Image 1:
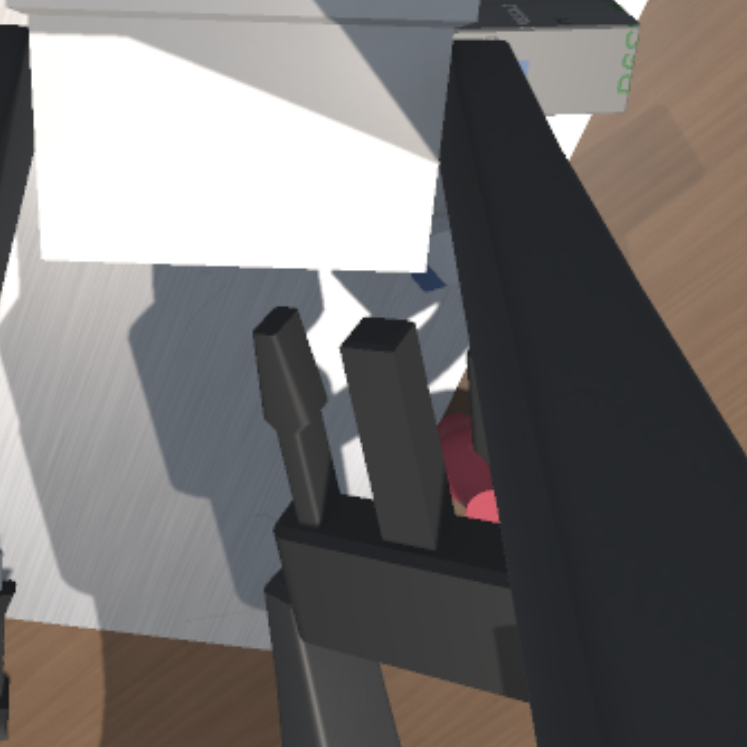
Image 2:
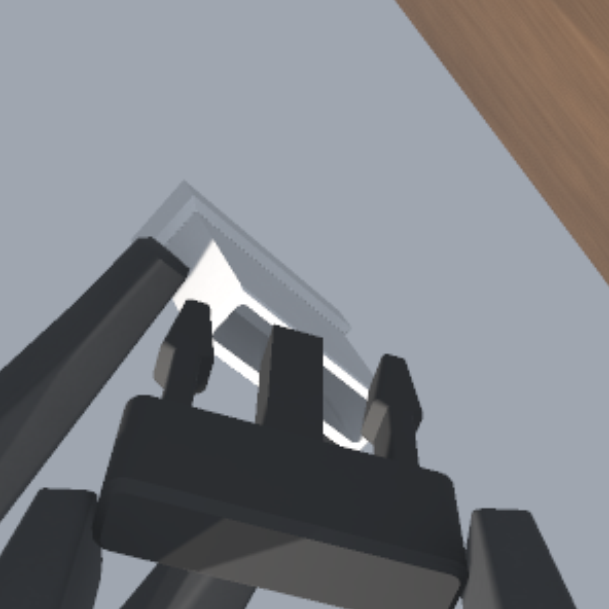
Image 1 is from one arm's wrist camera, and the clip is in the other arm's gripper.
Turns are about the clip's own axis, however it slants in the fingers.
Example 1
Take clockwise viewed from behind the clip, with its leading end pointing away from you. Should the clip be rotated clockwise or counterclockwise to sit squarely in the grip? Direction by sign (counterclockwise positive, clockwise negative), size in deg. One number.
15

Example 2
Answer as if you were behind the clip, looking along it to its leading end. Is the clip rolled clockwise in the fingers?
Yes

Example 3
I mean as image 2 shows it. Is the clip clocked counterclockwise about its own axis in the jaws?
No

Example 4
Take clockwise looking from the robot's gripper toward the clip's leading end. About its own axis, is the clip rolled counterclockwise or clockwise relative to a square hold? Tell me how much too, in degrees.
Clockwise, 15 degrees
